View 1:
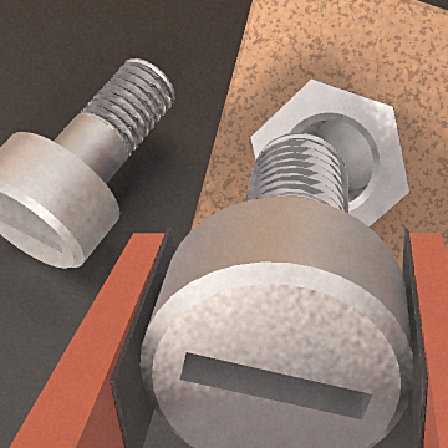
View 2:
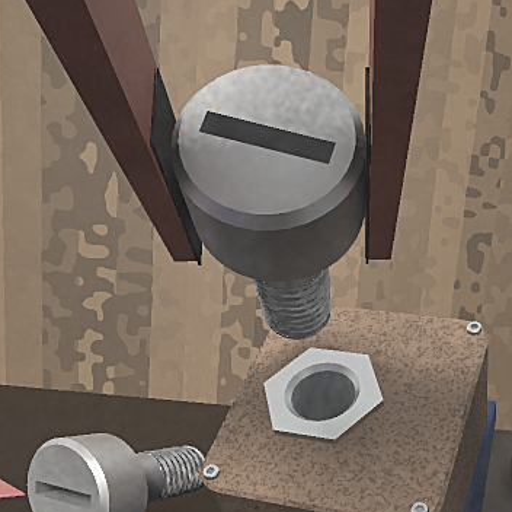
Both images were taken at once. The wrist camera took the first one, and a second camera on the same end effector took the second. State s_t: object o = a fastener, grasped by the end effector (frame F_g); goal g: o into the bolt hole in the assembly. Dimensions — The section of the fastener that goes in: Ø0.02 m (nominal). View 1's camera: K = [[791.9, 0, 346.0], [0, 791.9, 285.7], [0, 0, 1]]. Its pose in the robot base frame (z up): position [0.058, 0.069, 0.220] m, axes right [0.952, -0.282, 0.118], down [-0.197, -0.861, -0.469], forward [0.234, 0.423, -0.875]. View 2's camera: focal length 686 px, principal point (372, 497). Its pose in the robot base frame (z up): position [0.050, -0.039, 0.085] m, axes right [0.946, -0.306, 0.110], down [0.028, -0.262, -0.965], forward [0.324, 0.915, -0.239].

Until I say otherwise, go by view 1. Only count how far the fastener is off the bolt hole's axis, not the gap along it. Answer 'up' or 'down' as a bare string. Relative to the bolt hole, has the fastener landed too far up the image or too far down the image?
up

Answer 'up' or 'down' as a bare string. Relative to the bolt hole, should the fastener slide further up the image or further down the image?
down

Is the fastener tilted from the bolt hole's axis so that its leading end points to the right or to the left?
Left

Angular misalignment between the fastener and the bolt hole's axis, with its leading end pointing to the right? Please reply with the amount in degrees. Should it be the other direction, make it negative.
-8

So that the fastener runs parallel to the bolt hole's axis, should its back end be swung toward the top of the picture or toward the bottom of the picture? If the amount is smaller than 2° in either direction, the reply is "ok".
Up

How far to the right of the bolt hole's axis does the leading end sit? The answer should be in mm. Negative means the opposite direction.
-1

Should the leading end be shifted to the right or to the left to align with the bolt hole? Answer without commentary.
Right

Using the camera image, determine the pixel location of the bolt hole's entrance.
(329, 164)

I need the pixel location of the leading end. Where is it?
(300, 175)

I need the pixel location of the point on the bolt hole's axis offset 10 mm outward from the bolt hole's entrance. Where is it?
(322, 168)

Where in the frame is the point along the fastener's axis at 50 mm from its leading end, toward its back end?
(284, 320)

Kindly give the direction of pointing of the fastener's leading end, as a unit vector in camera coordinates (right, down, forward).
[0.00, -0.56, 0.83]

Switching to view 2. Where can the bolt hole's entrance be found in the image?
(322, 391)

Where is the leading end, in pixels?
(297, 309)

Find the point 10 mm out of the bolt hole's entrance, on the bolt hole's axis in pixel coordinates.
(315, 369)

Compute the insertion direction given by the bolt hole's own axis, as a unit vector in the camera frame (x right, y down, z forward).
[0.13, 0.54, 0.83]

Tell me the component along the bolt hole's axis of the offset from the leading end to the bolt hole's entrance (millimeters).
34 mm

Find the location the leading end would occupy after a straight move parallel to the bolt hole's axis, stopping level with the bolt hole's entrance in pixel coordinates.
(320, 388)

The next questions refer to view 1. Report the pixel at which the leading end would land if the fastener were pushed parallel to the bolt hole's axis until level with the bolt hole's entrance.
(327, 160)

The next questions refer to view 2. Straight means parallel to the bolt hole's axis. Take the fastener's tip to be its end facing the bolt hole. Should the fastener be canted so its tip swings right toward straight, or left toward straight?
Right
